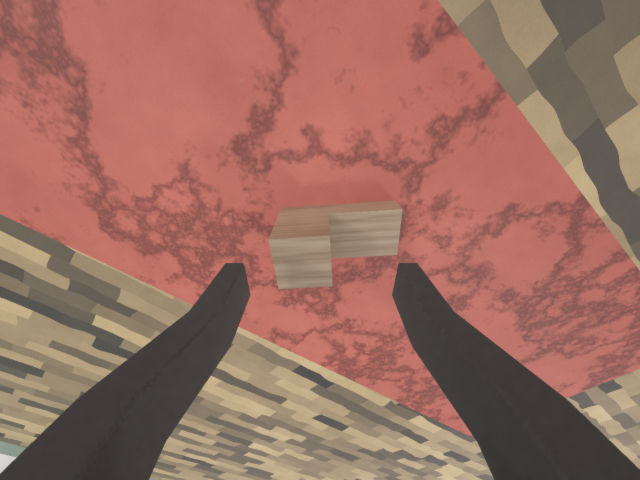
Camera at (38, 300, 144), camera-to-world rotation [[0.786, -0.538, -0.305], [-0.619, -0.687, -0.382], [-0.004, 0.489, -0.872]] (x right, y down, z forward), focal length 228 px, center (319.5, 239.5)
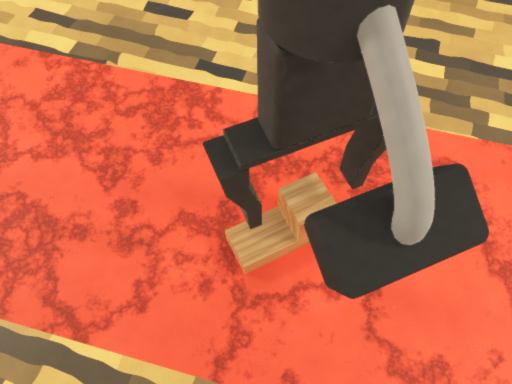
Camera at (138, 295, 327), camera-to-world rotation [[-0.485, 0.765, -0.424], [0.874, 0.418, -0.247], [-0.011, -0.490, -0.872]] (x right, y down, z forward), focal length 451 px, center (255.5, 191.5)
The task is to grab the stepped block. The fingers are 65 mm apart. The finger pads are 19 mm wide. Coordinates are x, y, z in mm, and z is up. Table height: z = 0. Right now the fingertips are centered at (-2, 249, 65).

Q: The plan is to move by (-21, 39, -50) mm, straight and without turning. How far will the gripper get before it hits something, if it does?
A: About 46 mm

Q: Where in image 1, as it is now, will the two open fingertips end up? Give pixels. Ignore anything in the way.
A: (198, 203) and (307, 202)

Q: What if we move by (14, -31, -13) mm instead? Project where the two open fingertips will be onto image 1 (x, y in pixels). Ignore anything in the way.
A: (317, 289) and (441, 289)

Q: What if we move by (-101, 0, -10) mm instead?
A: (139, 349) and (245, 349)

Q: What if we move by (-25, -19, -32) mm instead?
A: (257, 286) and (360, 286)

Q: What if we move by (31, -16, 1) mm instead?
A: (325, 269) and (480, 269)

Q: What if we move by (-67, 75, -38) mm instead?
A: (83, 211) and (200, 211)

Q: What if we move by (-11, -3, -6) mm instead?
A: (240, 288) and (374, 288)
